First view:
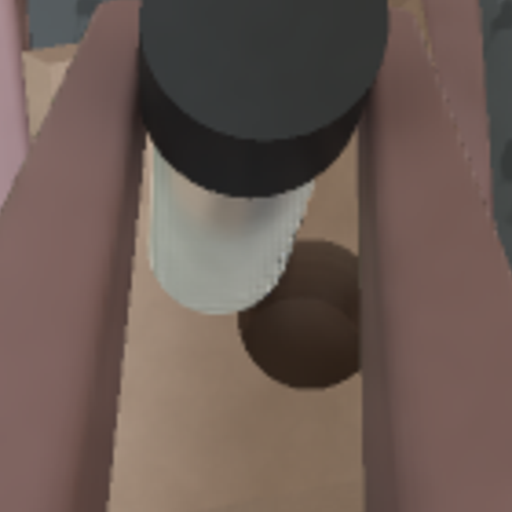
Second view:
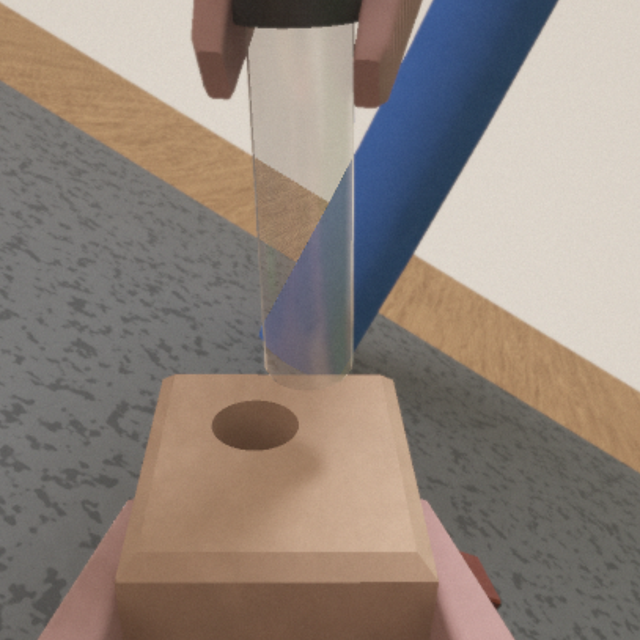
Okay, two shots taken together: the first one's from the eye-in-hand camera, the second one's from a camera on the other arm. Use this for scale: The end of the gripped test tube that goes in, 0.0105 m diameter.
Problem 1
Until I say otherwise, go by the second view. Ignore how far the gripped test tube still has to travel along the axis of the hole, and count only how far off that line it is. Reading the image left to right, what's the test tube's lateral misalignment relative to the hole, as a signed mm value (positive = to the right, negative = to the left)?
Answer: +6.7 mm
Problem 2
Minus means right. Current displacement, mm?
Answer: -6.7 mm
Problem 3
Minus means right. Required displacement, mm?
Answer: 6.7 mm
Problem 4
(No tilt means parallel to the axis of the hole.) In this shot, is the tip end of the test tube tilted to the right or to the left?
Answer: It's tilted to the right.
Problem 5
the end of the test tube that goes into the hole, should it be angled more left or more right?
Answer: left
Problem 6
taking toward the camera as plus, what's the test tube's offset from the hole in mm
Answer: +4.0 mm
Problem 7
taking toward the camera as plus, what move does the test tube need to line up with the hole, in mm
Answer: -4.0 mm
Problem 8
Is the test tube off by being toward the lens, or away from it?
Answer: Toward the lens, 4.0 mm.
